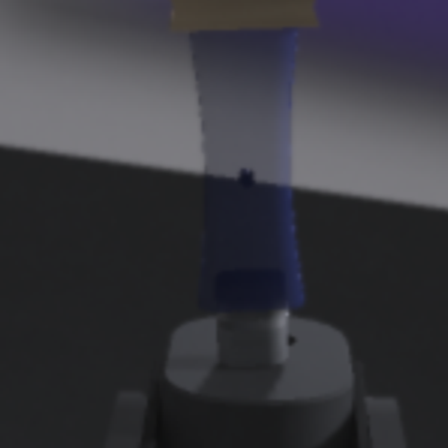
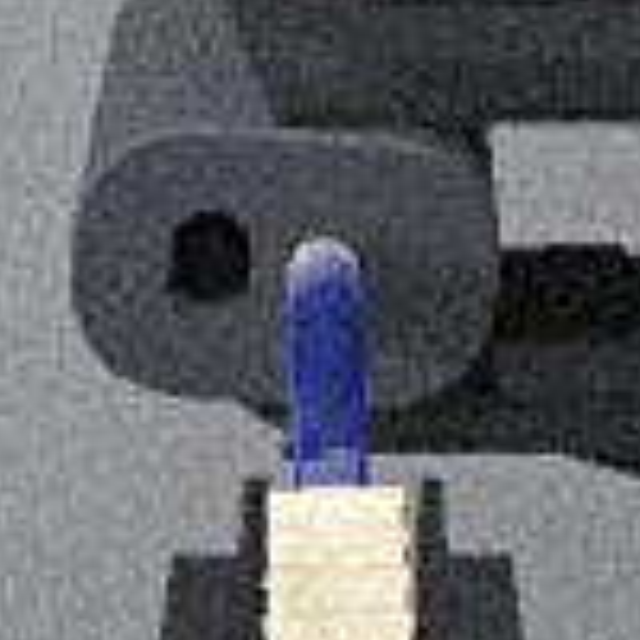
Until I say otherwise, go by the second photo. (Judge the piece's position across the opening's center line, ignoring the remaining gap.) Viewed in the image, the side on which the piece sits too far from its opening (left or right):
Right
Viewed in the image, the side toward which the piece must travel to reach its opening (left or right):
Left
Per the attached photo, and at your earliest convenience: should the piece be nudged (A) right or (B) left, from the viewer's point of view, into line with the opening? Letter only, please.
B
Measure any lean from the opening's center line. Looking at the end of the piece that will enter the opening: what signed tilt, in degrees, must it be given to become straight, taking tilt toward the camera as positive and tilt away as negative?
-3°
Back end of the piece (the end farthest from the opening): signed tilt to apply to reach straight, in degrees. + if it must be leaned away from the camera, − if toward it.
-3°
